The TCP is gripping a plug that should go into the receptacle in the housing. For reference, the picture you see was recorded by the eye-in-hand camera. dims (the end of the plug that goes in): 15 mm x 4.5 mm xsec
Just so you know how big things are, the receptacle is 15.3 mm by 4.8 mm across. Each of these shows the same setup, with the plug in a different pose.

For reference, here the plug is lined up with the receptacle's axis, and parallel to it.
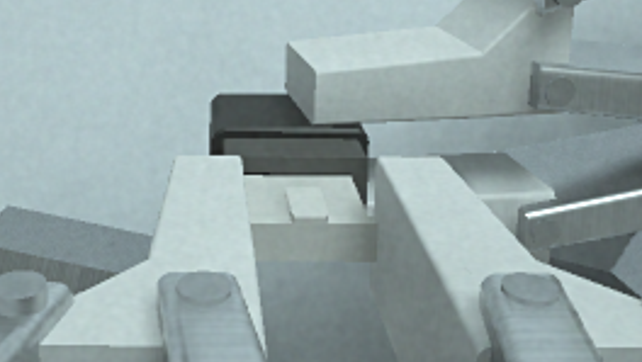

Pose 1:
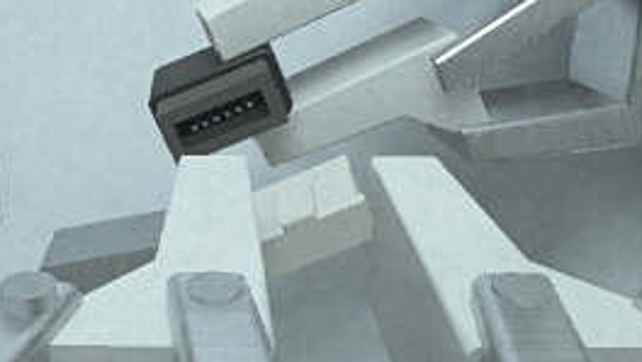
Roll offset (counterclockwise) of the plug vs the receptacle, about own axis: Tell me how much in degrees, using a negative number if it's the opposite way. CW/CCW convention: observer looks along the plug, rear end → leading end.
+2
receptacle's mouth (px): x=222, y=119
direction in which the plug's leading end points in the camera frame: [0.04, -0.23, 0.97]

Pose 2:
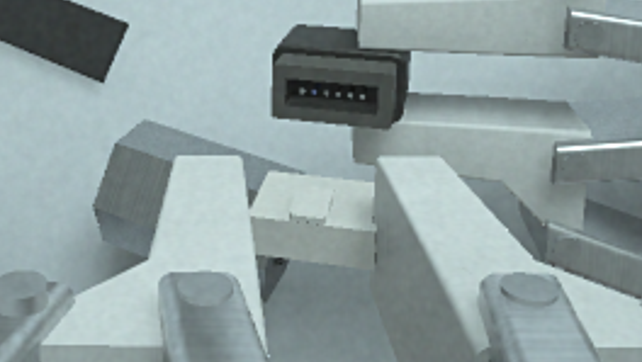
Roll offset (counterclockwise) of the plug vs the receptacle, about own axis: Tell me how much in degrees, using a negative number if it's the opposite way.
0
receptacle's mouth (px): x=331, y=96
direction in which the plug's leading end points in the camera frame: [0.25, -0.20, 0.95]

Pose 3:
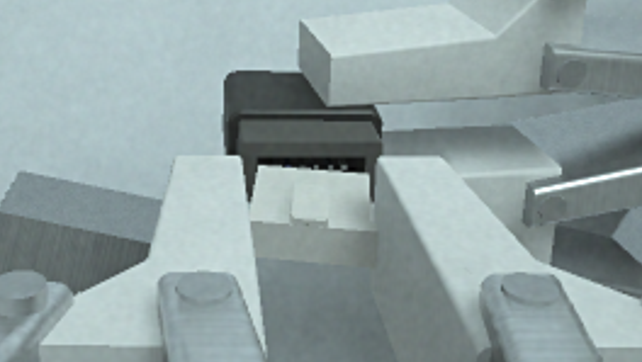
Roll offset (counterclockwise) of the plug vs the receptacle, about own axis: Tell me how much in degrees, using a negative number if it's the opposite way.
0
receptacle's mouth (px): x=310, y=172
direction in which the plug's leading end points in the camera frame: [0.15, -0.28, 0.95]

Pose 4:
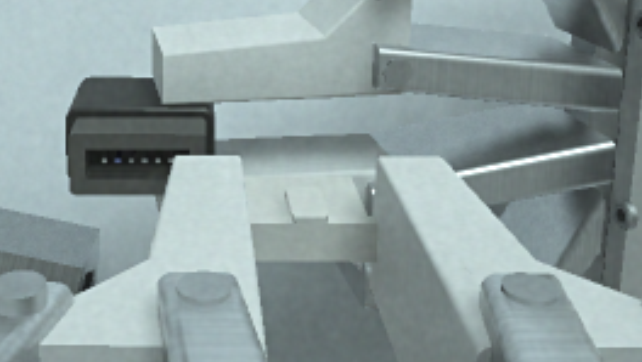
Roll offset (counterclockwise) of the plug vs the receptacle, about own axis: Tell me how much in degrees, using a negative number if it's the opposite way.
0
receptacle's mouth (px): x=137, y=164
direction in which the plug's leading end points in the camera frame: [-0.02, -0.20, 0.98]

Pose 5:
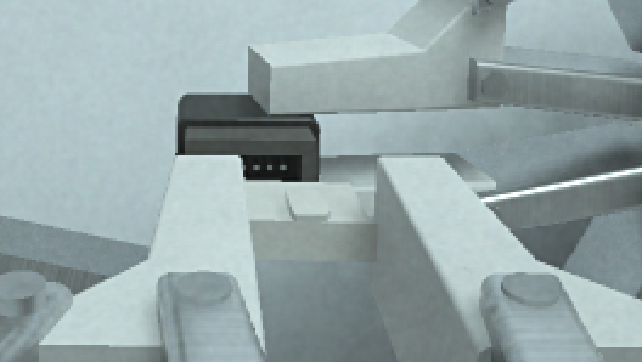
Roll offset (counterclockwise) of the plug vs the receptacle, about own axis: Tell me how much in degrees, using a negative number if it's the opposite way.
-1
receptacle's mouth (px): x=250, y=170
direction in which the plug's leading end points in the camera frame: [-0.02, -0.13, 0.99]

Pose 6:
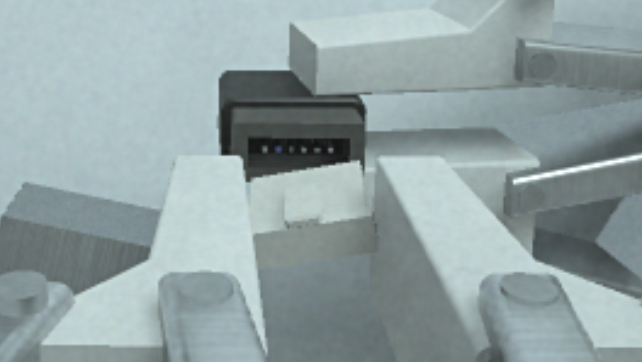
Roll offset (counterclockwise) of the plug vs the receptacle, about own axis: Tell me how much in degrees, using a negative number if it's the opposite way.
+14
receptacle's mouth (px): x=298, y=153
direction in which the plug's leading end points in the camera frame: [0.10, -0.28, 0.95]

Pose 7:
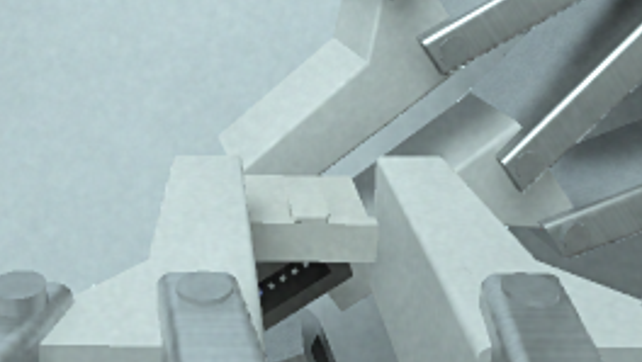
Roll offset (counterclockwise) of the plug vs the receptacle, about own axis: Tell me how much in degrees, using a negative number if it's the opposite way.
-36
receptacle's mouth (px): x=278, y=288
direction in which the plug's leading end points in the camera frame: [-0.02, -0.20, 0.98]
